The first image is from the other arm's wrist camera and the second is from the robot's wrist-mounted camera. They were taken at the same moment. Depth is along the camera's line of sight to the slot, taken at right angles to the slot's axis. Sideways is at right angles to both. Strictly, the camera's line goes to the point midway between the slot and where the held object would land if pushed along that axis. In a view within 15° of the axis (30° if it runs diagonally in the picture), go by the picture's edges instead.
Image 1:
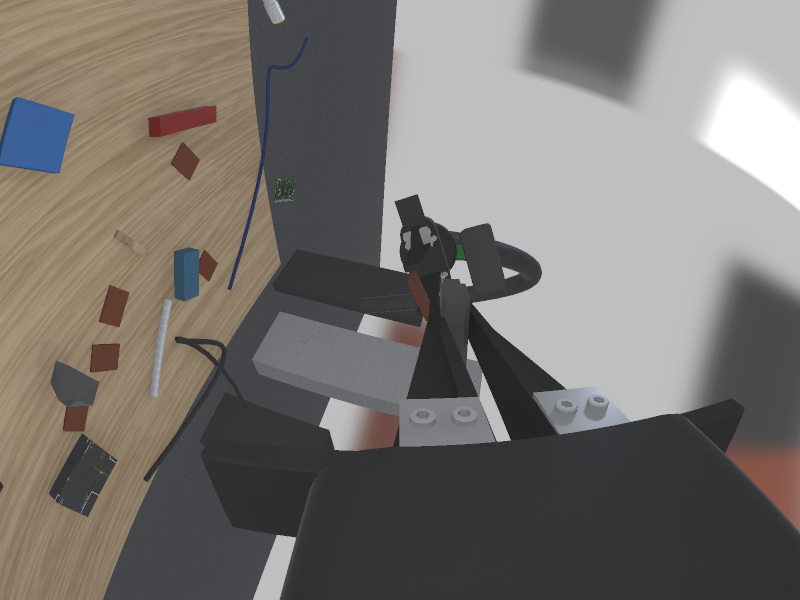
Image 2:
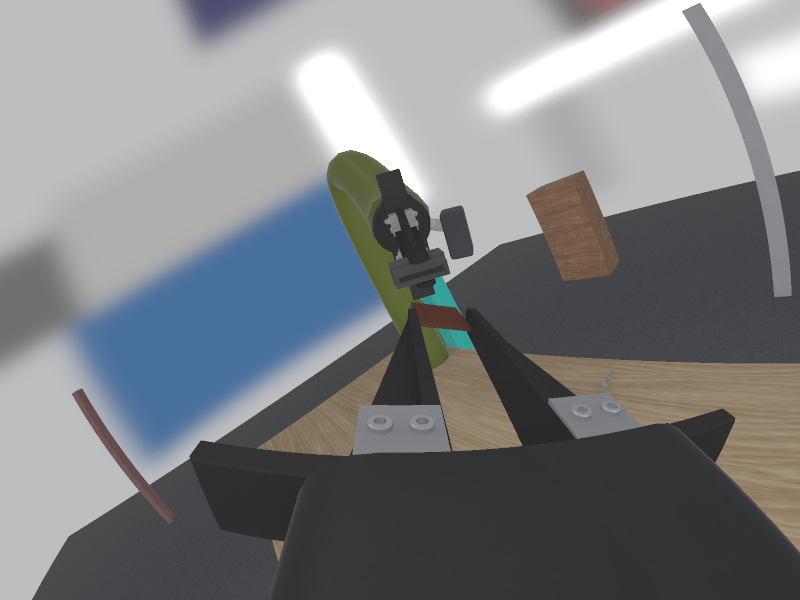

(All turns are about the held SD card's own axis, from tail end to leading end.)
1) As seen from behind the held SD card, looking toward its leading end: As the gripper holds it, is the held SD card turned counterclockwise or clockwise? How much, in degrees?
8° clockwise
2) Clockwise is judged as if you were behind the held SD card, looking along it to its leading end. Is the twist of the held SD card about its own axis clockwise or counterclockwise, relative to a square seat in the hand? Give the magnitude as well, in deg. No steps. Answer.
8° clockwise
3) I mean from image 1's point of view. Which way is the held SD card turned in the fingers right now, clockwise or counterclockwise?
Counterclockwise
